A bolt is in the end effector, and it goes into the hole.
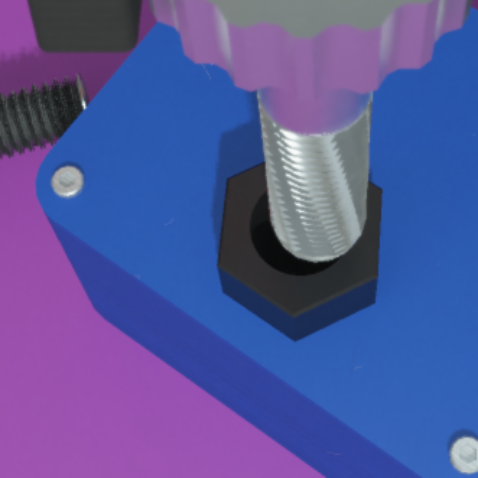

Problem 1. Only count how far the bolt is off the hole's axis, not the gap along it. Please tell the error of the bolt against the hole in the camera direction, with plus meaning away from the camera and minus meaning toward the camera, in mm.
-2.1 mm

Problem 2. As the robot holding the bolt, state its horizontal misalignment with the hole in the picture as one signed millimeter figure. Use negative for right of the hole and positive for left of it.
-2.3 mm

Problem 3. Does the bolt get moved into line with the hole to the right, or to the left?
left

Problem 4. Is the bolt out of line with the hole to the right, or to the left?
right
